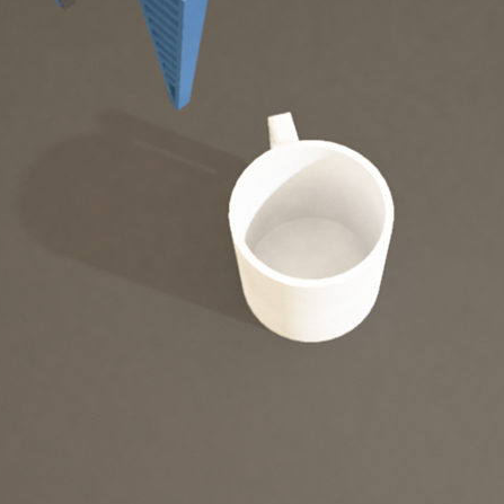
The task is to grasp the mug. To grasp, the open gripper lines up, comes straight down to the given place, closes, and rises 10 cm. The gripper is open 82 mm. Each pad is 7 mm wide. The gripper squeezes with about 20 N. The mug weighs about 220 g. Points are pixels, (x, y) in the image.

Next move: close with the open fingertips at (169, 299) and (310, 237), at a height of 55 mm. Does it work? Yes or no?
Yes
